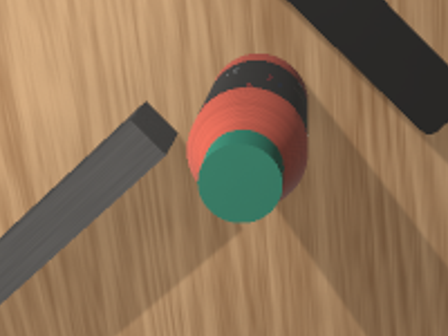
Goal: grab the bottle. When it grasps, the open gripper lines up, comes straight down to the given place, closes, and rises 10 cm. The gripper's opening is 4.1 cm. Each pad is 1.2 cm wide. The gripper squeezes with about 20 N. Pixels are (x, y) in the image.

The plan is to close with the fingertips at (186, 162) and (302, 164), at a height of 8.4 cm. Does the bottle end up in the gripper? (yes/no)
yes
